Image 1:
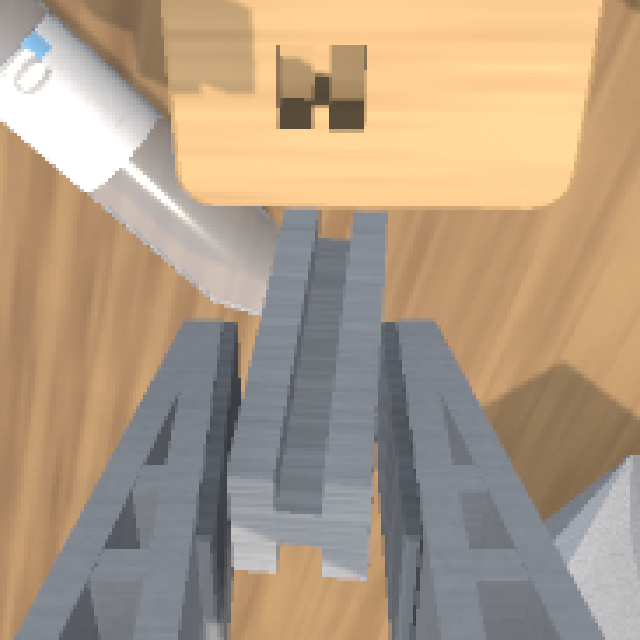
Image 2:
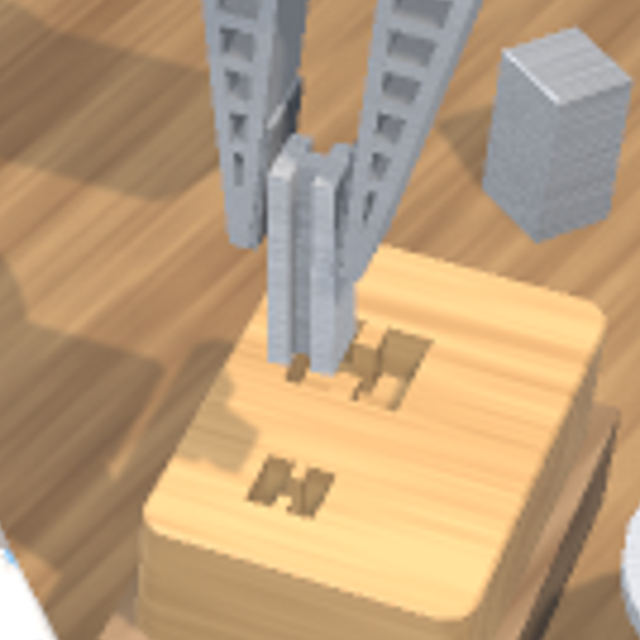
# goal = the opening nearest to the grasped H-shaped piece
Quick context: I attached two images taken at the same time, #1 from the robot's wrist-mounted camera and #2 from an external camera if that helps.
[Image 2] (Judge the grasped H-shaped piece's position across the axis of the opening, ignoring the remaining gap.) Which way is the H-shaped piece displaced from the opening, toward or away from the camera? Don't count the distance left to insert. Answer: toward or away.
toward

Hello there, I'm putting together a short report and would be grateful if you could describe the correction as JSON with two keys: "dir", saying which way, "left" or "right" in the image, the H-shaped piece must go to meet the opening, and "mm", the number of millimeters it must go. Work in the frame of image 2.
{"dir": "left", "mm": 1.0}

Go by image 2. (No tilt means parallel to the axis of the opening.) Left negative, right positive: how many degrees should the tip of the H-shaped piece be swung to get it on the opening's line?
-4.4°

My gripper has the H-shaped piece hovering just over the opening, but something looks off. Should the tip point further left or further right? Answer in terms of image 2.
Further left.

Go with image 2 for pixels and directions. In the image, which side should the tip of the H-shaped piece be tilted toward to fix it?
Left
